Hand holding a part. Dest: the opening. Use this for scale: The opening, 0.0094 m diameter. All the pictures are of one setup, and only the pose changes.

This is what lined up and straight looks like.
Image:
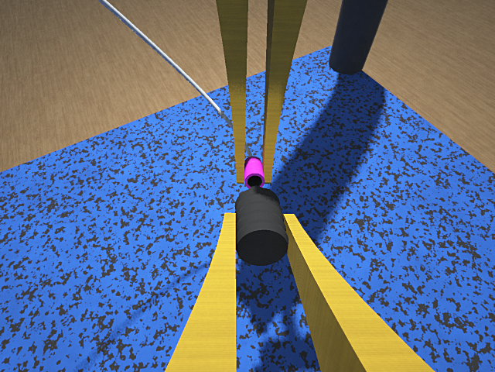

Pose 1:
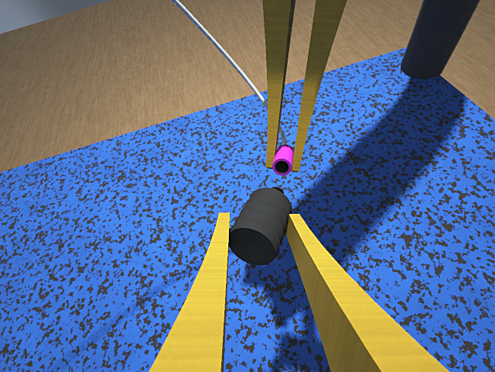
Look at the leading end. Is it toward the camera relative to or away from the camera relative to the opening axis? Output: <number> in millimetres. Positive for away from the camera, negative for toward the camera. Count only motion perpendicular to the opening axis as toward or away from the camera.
4.0
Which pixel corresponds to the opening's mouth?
(281, 167)

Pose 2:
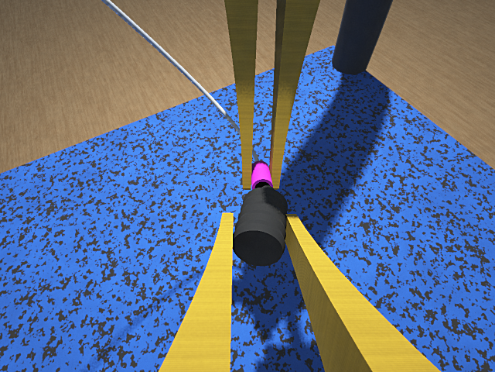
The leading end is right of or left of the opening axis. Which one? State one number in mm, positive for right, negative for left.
2.7
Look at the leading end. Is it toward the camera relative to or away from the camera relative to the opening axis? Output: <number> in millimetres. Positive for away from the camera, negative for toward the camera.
0.6
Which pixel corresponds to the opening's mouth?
(262, 188)

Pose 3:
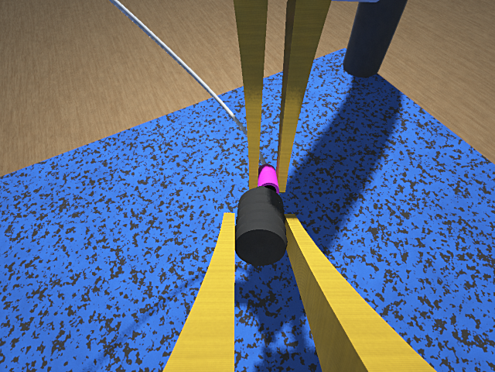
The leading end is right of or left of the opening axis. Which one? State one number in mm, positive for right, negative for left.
-4.7
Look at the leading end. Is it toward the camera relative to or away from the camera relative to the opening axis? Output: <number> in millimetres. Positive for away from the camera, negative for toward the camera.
-1.8
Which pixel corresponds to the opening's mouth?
(268, 191)

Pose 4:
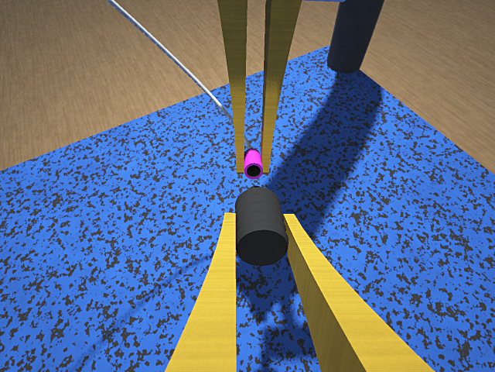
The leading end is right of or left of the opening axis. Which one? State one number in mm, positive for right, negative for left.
0.0
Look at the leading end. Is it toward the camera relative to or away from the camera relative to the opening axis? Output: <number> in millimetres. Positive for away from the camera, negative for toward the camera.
-0.1
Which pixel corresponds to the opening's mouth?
(253, 171)

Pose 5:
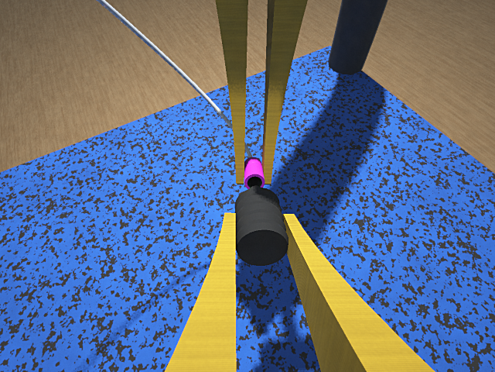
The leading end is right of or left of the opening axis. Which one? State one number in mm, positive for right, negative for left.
-0.1
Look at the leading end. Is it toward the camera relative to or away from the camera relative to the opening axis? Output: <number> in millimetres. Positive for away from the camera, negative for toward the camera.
0.0
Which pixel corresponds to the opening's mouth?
(254, 182)

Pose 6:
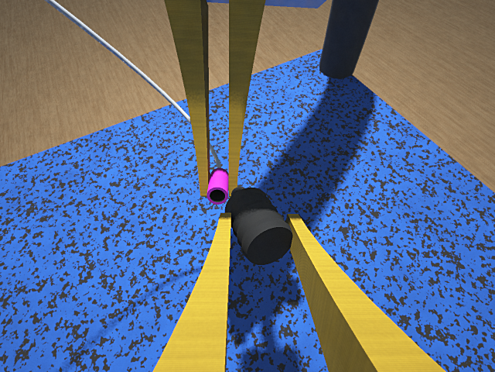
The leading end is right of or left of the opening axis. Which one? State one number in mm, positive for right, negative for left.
12.3
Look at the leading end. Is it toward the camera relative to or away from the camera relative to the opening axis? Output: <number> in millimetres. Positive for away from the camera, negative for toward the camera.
-5.0
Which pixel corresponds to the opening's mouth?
(217, 196)

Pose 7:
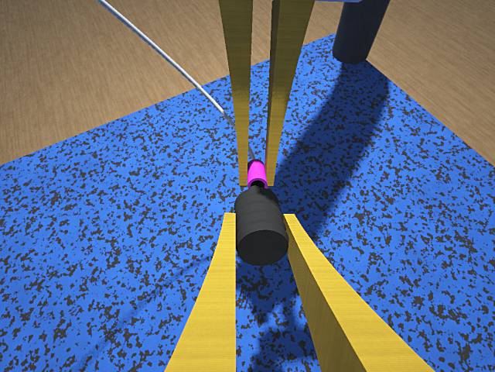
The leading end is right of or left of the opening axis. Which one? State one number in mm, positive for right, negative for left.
-2.2
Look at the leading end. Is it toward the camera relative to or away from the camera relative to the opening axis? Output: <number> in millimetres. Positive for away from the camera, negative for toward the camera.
-4.6
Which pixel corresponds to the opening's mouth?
(257, 186)
